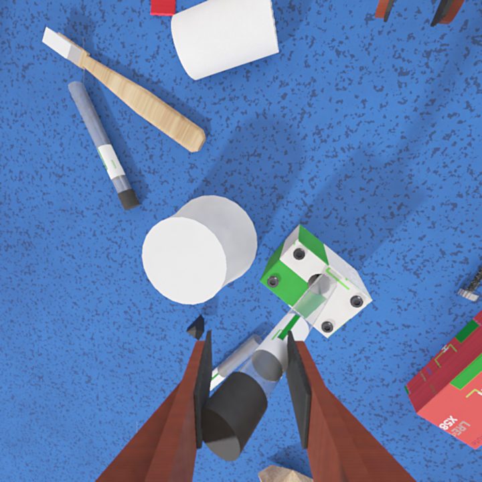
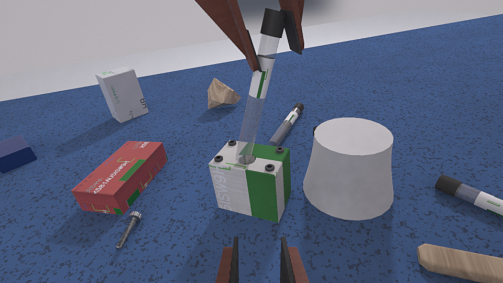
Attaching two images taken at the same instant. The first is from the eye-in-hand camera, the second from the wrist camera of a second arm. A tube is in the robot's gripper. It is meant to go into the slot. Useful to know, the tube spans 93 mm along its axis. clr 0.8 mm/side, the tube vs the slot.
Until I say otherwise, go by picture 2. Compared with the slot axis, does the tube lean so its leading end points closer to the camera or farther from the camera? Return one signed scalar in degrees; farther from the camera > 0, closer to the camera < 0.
-3
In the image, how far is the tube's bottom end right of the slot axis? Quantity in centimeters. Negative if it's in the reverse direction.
-0.3
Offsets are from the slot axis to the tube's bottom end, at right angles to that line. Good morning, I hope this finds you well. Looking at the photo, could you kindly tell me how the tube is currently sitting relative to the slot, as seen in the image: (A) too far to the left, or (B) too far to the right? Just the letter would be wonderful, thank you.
A
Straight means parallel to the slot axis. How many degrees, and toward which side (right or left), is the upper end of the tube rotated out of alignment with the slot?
18° to the right
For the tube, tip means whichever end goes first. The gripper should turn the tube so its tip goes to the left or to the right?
So the tip goes to the right.
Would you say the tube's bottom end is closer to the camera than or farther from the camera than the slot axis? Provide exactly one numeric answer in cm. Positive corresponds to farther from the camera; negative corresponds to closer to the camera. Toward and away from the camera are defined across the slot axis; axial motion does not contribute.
-0.3
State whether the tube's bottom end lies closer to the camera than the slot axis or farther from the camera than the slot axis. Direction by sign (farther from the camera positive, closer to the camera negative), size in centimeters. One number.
-0.3
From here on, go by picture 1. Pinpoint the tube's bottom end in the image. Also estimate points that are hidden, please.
[327, 282]
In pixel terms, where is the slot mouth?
[319, 284]
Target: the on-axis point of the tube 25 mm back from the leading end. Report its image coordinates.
[312, 302]
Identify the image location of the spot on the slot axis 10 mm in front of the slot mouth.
[320, 292]
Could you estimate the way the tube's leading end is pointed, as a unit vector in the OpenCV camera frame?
[0.53, -0.21, 0.82]
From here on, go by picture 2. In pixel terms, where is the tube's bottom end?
[242, 159]
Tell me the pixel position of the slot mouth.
[247, 159]
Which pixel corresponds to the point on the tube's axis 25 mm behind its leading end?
[249, 126]
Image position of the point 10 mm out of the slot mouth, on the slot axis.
[245, 147]
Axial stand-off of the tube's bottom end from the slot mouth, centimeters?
0.2 cm
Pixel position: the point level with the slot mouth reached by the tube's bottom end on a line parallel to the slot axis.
[242, 162]
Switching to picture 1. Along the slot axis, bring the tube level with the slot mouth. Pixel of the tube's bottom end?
[327, 280]
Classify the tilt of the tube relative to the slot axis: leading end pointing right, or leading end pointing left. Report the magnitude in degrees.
18° right
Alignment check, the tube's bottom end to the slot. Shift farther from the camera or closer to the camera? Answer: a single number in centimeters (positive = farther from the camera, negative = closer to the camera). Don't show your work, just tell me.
0.1
